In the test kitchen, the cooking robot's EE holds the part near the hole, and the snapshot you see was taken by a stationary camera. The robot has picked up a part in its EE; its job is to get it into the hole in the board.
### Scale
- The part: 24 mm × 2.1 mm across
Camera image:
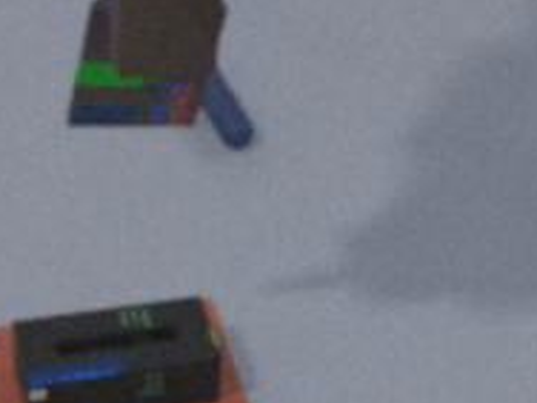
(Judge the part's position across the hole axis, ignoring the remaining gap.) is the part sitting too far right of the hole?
yes

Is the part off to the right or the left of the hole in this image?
The right

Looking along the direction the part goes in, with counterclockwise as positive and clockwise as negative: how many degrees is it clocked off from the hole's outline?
-3°

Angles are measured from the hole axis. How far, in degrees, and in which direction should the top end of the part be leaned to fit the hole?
8° to the left

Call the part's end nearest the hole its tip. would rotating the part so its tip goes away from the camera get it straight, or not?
no
